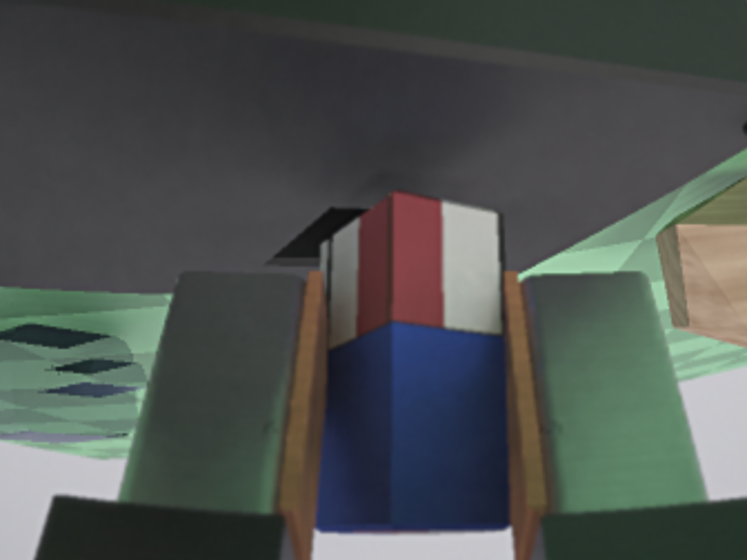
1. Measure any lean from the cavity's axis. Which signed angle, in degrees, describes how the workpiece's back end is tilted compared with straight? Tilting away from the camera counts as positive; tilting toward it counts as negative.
-4°

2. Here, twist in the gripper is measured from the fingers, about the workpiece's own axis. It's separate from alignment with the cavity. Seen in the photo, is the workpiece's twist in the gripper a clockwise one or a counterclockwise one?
It's a clockwise twist.

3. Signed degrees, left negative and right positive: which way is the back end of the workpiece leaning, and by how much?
-8°

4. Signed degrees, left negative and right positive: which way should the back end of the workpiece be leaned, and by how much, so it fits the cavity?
+8°

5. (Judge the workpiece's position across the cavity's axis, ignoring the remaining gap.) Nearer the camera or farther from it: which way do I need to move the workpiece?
Farther from it.

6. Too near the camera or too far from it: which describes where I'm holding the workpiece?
Too near the camera.

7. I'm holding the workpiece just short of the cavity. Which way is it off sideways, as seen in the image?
Right.
